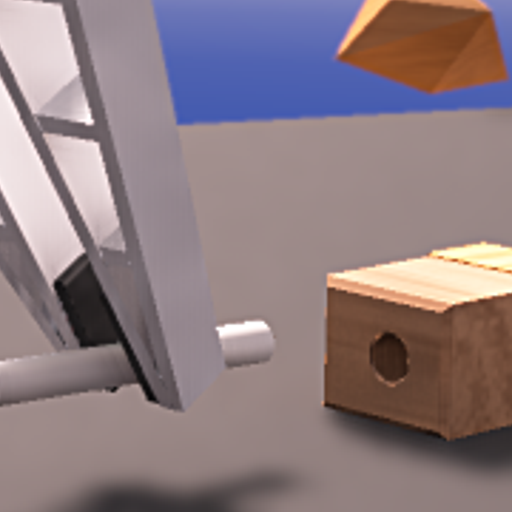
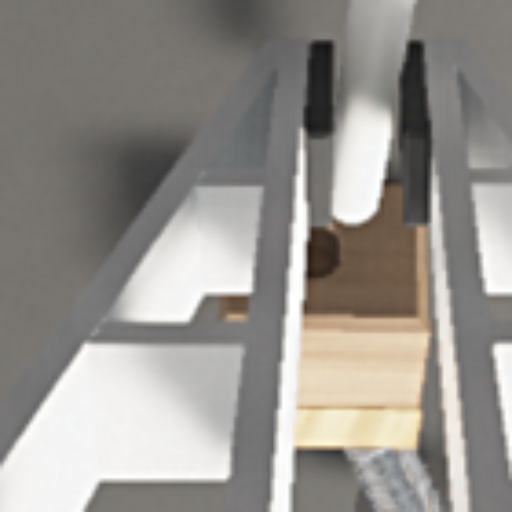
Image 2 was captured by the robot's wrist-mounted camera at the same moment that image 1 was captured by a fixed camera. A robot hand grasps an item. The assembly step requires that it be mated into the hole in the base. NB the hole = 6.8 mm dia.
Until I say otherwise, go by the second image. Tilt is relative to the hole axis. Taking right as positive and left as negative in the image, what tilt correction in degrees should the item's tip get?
2.7°
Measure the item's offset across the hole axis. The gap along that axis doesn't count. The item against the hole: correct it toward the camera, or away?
away
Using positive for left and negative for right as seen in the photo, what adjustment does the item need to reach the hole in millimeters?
+3.9 mm
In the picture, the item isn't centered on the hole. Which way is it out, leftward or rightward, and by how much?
Rightward, 3.9 mm
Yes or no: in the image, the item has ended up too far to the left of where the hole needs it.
No
